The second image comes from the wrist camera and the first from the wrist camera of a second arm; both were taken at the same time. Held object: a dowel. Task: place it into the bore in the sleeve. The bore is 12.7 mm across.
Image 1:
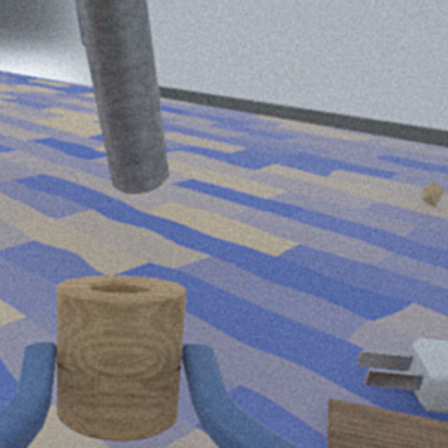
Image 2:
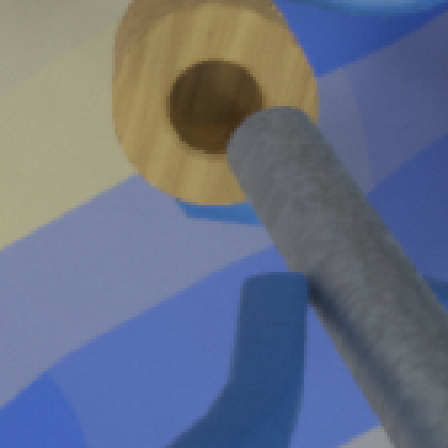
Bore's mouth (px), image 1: (121, 286)
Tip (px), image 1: (141, 184)
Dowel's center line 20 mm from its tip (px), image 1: (123, 71)
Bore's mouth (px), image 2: (216, 109)
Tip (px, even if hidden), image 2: (268, 140)
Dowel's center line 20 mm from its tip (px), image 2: (337, 247)
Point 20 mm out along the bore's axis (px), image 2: (228, 156)
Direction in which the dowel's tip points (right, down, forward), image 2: [-0.39, -0.65, 0.65]
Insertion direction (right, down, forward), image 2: [-0.14, -0.43, 0.89]
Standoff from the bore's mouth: 20.3 mm
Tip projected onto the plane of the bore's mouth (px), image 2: (251, 94)
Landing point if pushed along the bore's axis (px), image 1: (137, 290)

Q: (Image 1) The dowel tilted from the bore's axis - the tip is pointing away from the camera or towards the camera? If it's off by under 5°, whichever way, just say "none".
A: Away

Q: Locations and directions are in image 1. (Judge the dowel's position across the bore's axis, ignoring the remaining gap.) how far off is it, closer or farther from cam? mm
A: closer, 3.7 mm

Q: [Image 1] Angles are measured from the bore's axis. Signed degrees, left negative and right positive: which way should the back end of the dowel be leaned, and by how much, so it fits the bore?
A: +11.5°

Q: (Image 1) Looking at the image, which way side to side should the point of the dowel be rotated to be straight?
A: Left

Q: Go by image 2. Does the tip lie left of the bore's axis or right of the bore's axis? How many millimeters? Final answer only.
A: 4.9 mm right
